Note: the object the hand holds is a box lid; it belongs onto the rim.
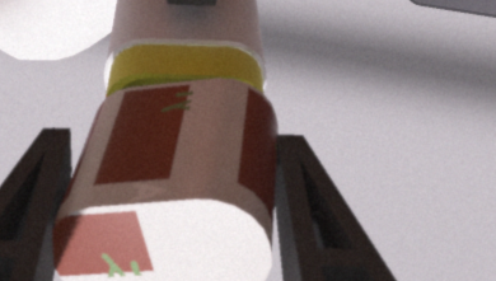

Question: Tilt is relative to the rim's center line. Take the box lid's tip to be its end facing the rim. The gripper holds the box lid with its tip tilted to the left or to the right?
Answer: The tip is tilted to the right.

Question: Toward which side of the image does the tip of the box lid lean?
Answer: Right

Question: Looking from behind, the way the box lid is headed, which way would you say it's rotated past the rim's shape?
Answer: Counterclockwise.

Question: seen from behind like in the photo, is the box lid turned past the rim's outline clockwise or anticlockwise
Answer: anticlockwise

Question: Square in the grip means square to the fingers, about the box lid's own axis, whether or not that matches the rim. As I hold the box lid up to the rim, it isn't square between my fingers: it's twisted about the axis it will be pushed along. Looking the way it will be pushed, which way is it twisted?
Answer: Counterclockwise

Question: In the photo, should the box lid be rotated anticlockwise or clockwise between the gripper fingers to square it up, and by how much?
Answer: It should be rotated 14° clockwise between the fingers.
